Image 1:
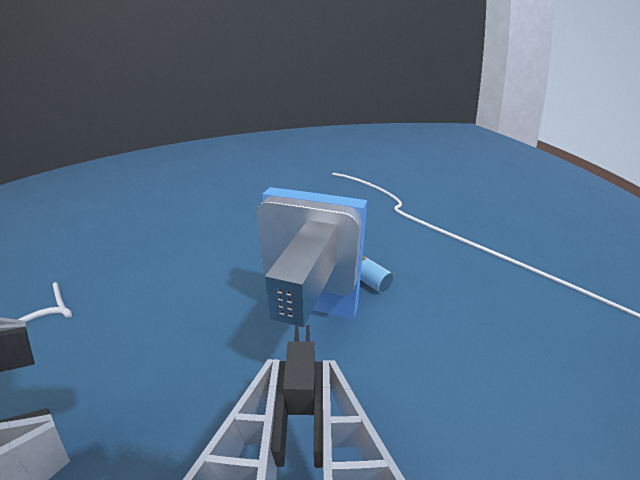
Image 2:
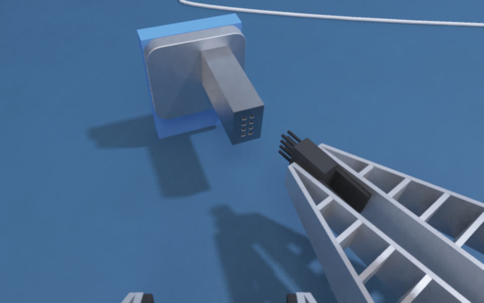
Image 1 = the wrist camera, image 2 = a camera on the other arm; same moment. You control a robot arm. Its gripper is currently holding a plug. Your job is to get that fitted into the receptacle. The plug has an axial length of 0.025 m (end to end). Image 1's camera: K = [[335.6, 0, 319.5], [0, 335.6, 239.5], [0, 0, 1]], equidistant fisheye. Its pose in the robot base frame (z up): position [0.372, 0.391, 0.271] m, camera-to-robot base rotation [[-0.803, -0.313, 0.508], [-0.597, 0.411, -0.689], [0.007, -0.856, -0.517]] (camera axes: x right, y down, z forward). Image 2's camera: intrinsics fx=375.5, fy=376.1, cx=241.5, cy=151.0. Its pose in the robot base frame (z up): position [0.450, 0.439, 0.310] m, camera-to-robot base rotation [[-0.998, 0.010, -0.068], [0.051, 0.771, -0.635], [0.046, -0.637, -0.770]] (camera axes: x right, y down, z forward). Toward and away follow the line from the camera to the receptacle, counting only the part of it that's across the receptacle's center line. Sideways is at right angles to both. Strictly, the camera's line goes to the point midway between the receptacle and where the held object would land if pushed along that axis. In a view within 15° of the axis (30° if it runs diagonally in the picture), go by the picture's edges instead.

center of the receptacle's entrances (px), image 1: (284, 302)
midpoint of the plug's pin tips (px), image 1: (302, 336)
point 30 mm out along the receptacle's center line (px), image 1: (247, 363)
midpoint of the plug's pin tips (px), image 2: (283, 141)
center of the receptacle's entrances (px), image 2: (247, 125)
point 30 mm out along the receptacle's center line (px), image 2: (276, 178)
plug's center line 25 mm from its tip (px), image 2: (326, 179)
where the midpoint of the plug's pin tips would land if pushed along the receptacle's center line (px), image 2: (271, 121)
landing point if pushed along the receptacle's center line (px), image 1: (315, 312)
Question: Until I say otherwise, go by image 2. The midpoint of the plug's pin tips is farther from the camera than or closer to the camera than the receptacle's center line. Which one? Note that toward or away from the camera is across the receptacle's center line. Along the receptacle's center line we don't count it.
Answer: farther
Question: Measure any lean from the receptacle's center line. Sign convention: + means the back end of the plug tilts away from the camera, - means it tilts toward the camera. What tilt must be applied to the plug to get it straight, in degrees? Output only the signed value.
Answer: -8
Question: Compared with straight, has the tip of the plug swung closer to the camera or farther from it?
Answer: closer
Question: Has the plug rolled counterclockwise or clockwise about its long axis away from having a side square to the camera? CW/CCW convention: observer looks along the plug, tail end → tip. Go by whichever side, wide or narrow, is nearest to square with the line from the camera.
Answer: clockwise
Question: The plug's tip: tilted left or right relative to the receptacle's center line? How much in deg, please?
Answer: left, 16°
